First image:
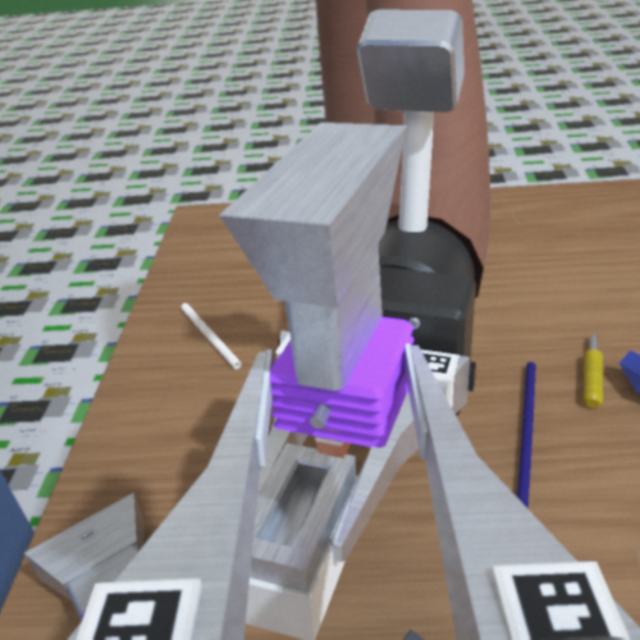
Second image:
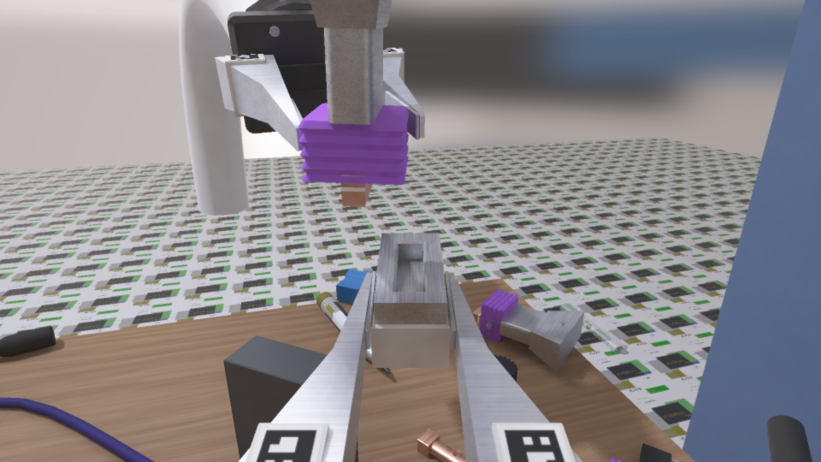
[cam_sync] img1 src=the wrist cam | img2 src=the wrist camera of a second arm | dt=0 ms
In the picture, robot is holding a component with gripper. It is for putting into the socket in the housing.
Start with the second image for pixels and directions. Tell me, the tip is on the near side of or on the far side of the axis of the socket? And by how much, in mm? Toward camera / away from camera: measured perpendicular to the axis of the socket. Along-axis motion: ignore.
near side, 2 mm

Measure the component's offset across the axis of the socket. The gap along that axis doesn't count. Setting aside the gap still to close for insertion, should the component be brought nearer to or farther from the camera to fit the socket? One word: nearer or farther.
farther
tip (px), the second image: (359, 191)
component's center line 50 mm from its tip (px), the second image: (356, 34)

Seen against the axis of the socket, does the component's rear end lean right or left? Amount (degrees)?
right, 2°

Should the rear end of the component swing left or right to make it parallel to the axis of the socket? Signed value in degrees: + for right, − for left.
-2

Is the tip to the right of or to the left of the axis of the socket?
left

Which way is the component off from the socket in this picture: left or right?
left
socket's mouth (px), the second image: (410, 263)
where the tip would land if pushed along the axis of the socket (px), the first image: (351, 502)
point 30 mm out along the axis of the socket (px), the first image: (288, 423)
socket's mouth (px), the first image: (294, 499)

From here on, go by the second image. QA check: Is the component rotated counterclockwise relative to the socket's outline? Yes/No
No

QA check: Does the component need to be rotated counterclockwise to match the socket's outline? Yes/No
Yes

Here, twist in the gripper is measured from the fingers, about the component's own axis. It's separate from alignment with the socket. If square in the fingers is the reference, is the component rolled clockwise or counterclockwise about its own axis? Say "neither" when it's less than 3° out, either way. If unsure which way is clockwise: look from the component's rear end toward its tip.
clockwise
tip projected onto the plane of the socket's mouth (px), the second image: (364, 268)
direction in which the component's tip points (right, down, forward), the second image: [-0.03, 0.91, 0.42]
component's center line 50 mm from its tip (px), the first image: (334, 270)

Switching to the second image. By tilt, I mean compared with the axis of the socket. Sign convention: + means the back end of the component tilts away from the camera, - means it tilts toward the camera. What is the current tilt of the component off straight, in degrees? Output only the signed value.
+4

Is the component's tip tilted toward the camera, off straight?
Yes.
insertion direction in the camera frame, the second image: [0.00, 0.87, 0.49]
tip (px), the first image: (348, 420)
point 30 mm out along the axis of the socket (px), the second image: (410, 192)
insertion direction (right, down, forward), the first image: [0.03, 0.88, 0.47]

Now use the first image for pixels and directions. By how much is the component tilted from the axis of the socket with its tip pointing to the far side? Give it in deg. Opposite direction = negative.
3
